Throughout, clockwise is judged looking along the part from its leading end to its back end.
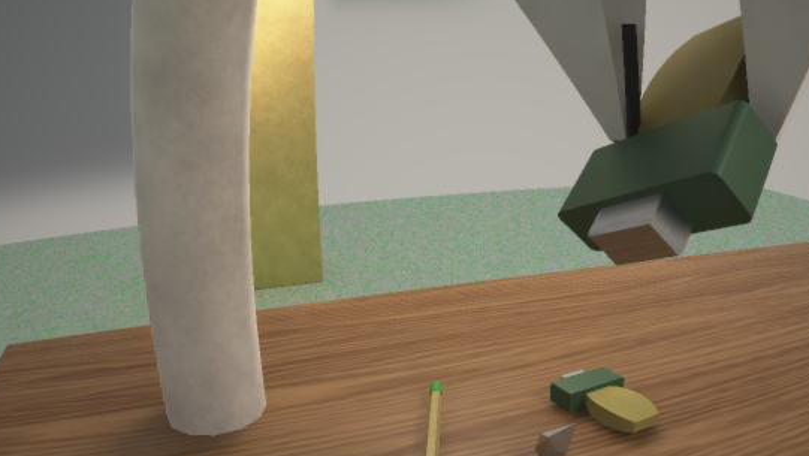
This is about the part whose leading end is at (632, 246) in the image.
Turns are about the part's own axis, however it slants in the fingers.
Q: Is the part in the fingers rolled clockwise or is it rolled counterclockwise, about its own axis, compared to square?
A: counterclockwise
